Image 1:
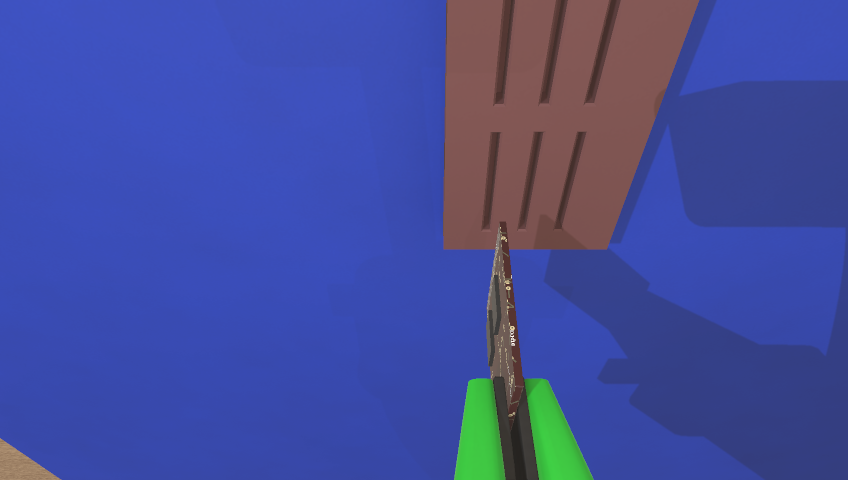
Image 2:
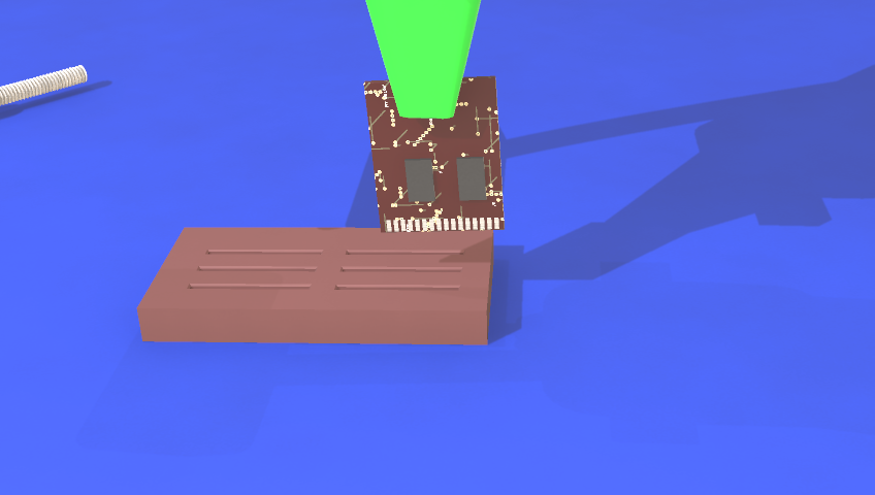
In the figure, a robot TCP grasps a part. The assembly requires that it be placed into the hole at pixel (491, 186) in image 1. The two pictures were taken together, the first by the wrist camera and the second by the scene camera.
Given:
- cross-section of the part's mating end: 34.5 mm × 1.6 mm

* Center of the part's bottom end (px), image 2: (442, 230)
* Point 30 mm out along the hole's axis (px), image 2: (391, 191)
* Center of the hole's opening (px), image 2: (397, 287)
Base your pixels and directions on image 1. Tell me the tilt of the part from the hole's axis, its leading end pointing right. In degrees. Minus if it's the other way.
1
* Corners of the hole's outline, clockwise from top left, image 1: (492, 133), (500, 133), (489, 230), (483, 230)
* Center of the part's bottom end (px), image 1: (495, 267)
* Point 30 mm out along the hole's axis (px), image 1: (500, 271)
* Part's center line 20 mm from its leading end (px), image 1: (500, 329)
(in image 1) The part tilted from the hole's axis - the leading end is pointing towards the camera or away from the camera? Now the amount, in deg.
3 deg away
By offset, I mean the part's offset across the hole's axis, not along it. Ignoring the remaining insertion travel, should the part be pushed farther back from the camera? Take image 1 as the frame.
No.
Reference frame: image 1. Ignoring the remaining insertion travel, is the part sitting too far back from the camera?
Yes.
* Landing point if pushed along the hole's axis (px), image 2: (444, 286)
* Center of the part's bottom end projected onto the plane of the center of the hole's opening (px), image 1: (490, 221)
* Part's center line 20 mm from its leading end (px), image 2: (436, 165)
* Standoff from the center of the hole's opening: 17.9 mm
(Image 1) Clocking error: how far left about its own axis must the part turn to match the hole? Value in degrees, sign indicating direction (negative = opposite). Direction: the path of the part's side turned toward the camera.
1
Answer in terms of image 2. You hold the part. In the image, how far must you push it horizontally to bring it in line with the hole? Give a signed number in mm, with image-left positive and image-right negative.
+13.5 mm
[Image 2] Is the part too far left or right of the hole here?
right
